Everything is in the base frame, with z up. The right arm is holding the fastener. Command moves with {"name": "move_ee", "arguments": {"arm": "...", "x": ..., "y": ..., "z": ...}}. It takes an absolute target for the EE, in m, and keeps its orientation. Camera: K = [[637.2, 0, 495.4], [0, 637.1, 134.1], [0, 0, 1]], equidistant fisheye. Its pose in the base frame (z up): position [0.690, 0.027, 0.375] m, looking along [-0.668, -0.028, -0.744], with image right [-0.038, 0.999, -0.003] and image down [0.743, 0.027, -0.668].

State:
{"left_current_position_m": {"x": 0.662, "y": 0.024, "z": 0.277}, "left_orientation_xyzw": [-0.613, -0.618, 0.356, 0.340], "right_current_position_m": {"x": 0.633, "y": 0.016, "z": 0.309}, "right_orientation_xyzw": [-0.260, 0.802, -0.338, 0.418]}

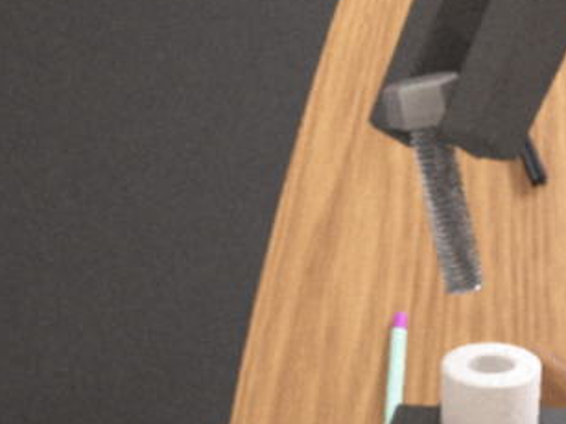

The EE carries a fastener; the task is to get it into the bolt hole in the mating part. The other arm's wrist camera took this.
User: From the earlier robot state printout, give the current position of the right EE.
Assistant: {"x": 0.633, "y": 0.016, "z": 0.309}
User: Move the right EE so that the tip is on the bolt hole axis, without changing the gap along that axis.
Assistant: {"name": "move_ee", "arguments": {"arm": "right", "x": 0.637, "y": 0.020, "z": 0.313}}
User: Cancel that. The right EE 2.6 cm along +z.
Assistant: {"name": "move_ee", "arguments": {"arm": "right", "x": 0.633, "y": 0.016, "z": 0.335}}
